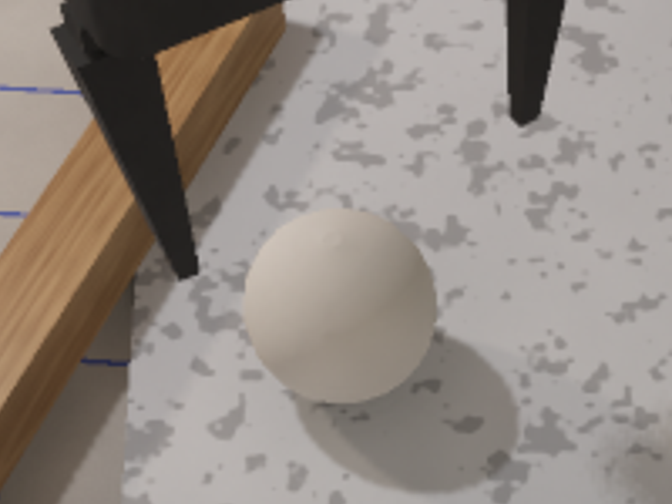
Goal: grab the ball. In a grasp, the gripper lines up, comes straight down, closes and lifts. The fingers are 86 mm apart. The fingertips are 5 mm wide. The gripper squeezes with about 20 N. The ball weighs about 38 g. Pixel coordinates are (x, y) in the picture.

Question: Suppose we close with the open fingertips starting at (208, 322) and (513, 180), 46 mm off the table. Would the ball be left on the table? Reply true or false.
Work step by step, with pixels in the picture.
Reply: Way in: clear.
The fingers overlap it by 3 mm from their tips.
They meet a corner or a slope.
That's too steep for friction to hold.
Answer: true
